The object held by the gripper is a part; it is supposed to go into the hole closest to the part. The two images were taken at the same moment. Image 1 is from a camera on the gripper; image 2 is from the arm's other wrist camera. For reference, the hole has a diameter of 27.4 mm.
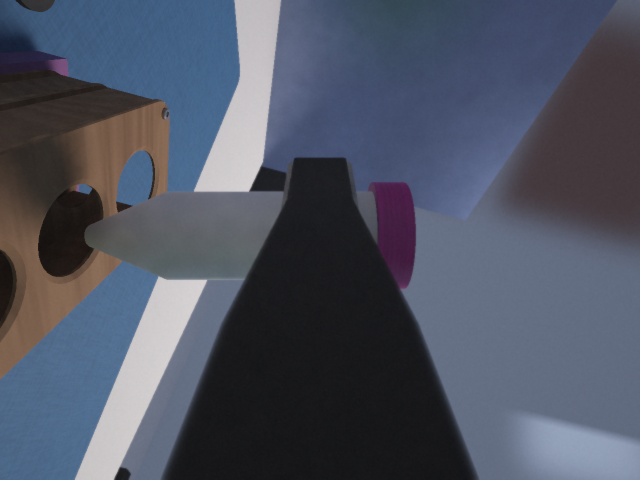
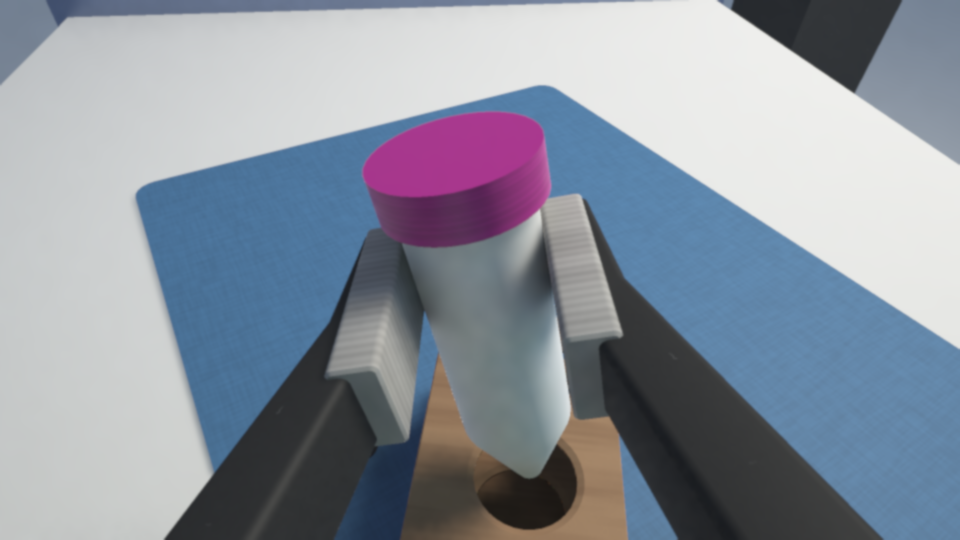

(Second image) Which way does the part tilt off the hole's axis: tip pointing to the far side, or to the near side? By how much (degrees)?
Near side, 3 degrees
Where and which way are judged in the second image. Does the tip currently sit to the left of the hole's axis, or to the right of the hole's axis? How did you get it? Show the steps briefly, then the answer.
Tip at (529, 467), hole at (525, 475)
Gap along the axis ≈ 3.5 mm
Pushed straight in, it lands at (528, 473)
Its miss has a component of 2.6 px right
Scale that way ≈ 3.84 px/mm
Offset = 2.6 / 3.84 = 0.7 mm
Answer: Right
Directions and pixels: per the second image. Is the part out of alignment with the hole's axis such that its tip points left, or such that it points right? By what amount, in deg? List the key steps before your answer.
Tip at (529, 467)
50 mm back along its center line: (495, 326)
If it were straight, that would be at (553, 343)
The difference has a component of 60.9 px left
At about 4.94 px/mm, that's 60.9 / 4.94 = 12.3 mm
Its back end leans asin(12.3 / 50) = 14° that way, so its tip points right
Answer: Right, 14 degrees
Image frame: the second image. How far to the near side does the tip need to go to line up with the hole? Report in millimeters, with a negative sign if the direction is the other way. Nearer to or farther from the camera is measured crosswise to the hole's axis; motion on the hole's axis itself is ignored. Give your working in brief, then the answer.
The second image: tip at (529, 467), hole at (525, 475)
The first image: tip at (91, 235), hole at (77, 231)
Let g be the gap along the axis, d the offset away from the second image's camera, and s the offset to the right in the second image
s ≈ 0.7 mm
In the second image it looks 2.2 mm out along the axis: 0.46 g + 0.89 d = 2.2
In the first image it looks 3.5 mm out along the axis: 0.87 g + 0.43 d + 0.25 s = 3.5
Solving: g = 3.5 mm, d = 0.7 mm
Answer: 0.7
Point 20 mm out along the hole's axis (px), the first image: (146, 248)
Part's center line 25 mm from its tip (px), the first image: (177, 235)
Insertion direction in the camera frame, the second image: [-0.03, 0.73, 0.68]
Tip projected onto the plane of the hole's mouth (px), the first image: (79, 232)
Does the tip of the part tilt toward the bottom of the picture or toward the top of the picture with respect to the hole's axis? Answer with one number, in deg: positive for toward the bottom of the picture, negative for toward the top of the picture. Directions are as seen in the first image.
14
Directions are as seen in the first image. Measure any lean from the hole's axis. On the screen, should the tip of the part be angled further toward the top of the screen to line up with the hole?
Yes
